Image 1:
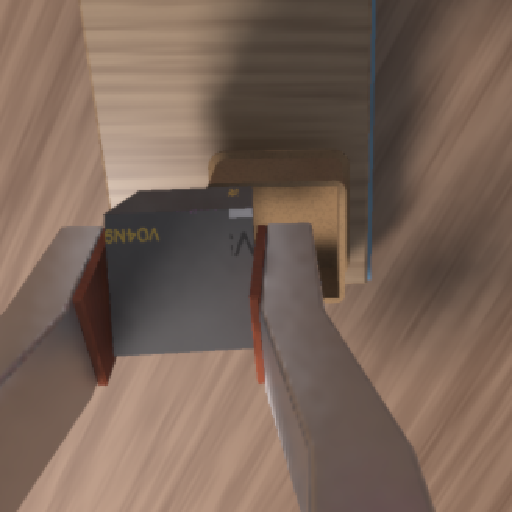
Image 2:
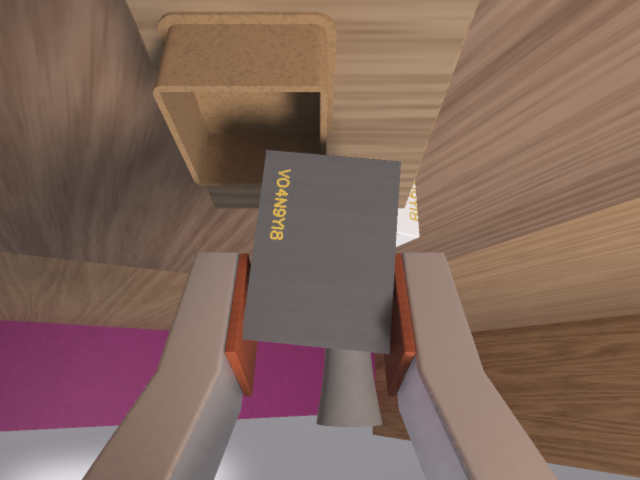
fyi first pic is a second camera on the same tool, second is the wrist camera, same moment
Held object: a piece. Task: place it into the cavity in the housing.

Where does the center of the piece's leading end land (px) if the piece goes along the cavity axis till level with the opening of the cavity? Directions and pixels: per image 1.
(203, 231)

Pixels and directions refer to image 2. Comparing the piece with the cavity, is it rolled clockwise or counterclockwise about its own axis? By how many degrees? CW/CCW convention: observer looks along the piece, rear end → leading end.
0 deg

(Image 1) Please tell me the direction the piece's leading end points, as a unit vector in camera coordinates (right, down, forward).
[-0.09, -0.13, 0.99]

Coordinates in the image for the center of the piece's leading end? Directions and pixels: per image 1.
(198, 243)

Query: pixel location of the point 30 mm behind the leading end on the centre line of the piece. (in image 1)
(186, 274)

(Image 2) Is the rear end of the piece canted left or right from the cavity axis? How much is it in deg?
left, 4 deg

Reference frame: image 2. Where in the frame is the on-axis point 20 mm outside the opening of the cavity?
(244, 222)

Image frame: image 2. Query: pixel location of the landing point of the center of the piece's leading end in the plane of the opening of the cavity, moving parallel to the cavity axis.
(331, 155)

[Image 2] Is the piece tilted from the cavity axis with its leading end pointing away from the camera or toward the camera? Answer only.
toward

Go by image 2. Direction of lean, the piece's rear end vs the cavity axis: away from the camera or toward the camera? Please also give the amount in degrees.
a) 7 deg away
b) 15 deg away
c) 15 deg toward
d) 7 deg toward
b

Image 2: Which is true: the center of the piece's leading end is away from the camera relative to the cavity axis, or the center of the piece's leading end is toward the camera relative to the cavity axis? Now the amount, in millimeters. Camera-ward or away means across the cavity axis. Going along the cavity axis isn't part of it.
away, 2.5 mm

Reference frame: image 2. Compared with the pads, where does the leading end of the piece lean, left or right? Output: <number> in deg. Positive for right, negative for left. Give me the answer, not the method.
+6

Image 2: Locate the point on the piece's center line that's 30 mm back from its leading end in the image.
(319, 313)

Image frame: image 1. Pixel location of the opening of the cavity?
(277, 245)

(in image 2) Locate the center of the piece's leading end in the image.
(332, 179)

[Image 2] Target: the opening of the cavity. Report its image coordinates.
(251, 144)
